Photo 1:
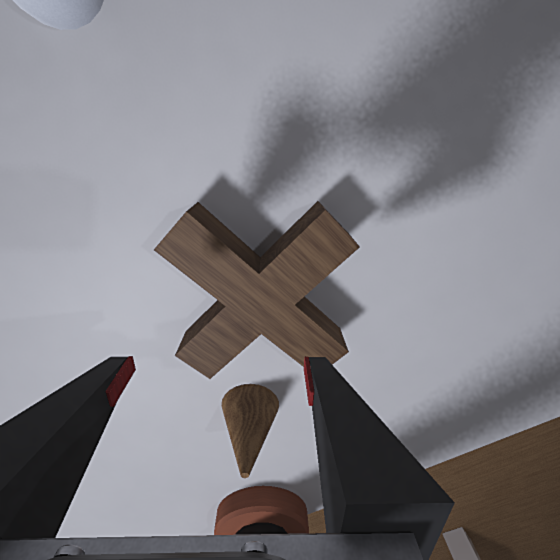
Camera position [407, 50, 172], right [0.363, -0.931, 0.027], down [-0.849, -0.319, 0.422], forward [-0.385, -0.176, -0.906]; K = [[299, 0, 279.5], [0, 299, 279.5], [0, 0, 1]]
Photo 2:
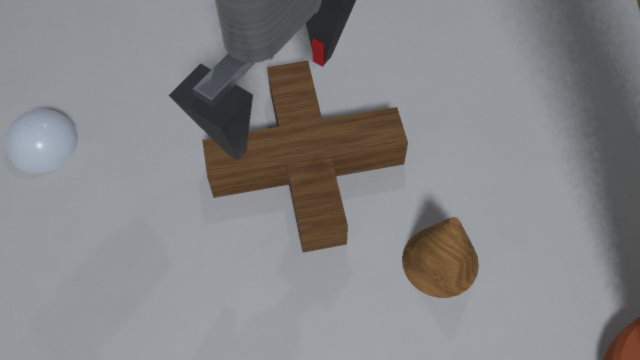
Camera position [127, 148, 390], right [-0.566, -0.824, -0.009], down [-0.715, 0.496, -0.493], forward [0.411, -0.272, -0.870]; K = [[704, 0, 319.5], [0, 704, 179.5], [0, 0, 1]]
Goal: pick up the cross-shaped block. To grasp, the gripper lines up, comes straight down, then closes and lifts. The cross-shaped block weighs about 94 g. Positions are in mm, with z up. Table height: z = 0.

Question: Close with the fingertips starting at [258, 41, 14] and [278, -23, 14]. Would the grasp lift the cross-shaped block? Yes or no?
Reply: No
